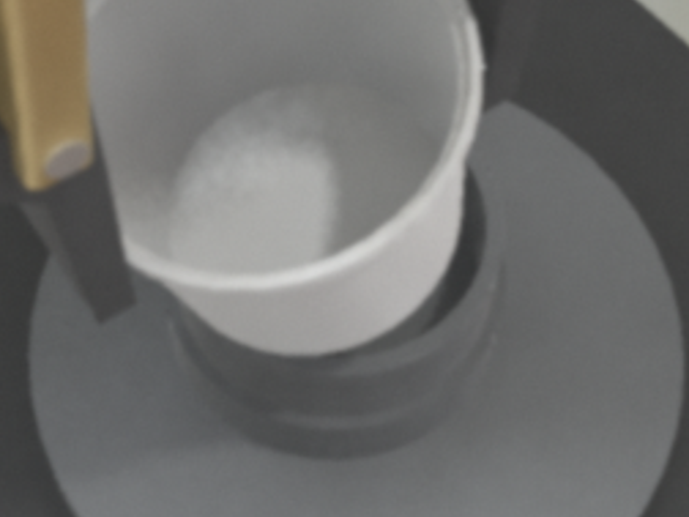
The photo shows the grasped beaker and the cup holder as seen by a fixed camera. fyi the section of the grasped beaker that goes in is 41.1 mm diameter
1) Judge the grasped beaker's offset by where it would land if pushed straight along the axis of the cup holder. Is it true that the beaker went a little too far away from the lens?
No

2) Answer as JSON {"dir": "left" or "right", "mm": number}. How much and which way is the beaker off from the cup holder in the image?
{"dir": "left", "mm": 4.0}

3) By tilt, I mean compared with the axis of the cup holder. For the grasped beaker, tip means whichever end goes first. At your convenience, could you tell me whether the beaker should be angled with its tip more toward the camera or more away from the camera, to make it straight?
Toward

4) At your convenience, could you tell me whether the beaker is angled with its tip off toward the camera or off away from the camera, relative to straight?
Away

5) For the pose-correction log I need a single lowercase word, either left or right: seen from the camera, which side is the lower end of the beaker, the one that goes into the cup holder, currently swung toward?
right

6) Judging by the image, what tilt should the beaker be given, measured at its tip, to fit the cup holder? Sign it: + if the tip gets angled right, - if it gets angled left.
-10°

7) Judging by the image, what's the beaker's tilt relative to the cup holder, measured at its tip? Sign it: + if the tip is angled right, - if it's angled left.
10°
